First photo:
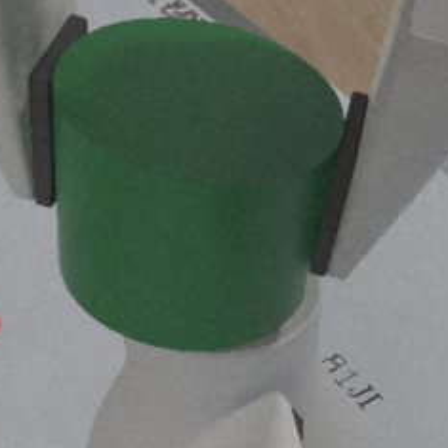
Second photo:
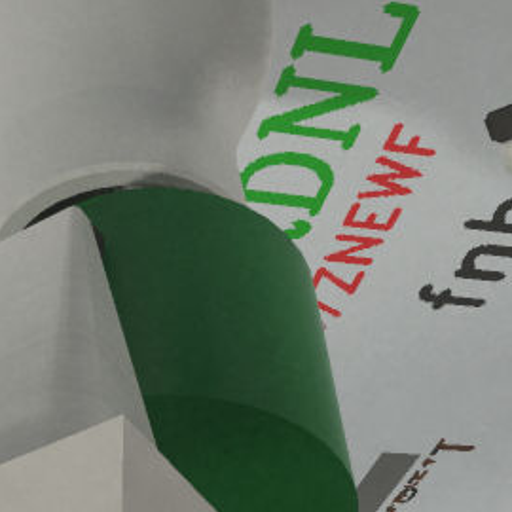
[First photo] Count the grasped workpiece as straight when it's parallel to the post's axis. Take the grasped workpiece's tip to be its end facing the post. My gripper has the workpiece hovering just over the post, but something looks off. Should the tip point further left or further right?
Further right.
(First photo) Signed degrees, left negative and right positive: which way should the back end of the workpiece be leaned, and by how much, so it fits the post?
-8°
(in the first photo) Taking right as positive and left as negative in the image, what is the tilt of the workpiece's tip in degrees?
-8°
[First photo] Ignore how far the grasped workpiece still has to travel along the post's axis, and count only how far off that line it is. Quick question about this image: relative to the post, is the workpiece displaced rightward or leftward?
It's displaced leftward.
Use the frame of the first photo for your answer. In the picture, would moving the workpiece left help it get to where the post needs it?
No
